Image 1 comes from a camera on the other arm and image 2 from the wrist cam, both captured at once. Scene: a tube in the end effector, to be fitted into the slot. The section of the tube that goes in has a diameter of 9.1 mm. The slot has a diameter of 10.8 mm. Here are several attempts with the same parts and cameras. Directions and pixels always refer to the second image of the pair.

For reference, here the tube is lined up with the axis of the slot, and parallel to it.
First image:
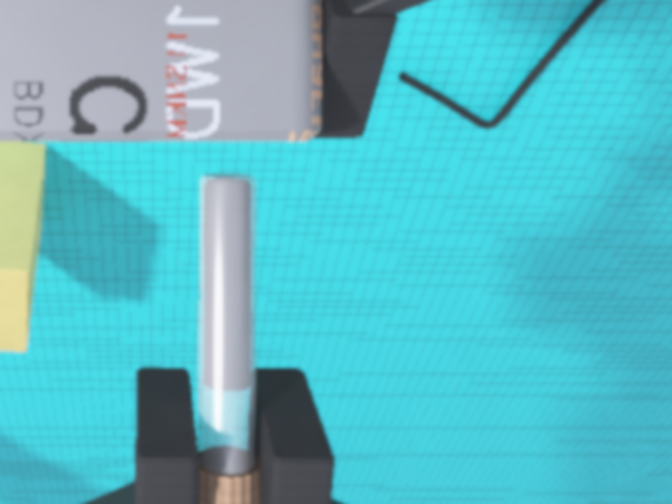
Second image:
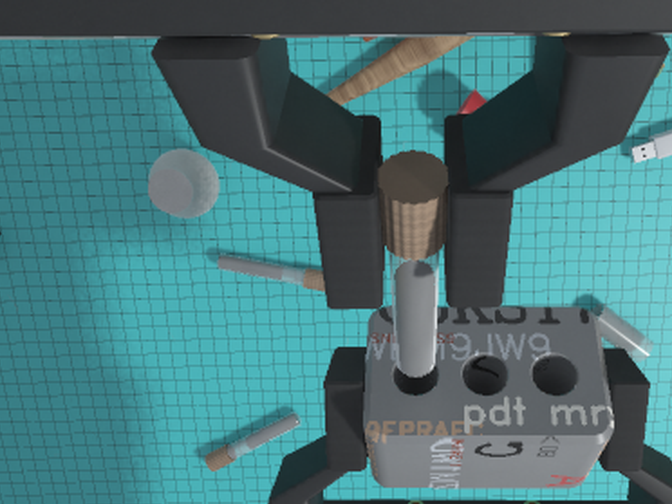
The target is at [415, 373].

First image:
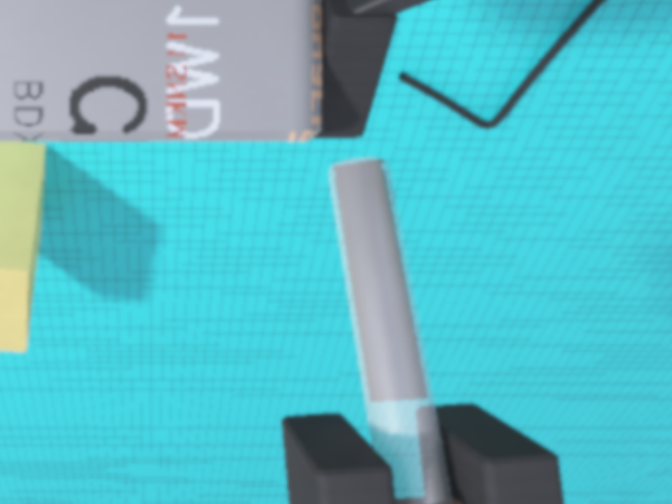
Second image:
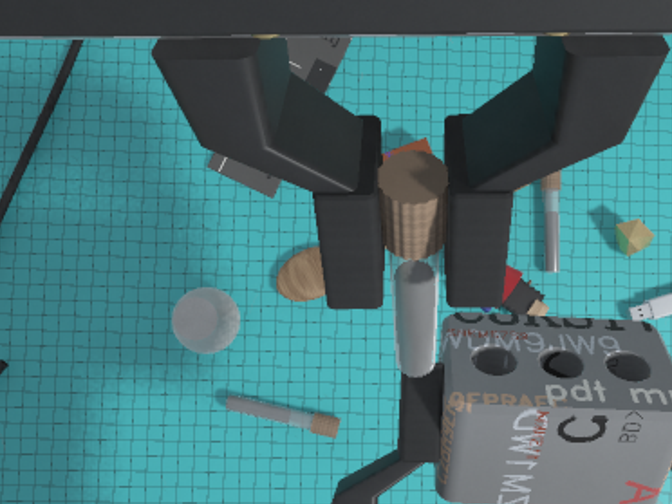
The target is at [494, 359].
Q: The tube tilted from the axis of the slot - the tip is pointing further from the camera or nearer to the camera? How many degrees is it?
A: 22 deg further
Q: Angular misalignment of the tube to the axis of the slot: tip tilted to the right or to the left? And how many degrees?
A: 1 deg right
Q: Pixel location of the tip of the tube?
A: [415, 361]
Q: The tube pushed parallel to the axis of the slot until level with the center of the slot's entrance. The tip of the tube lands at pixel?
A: [414, 374]
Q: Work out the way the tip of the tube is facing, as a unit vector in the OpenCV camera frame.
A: [0.00, 0.52, 0.85]
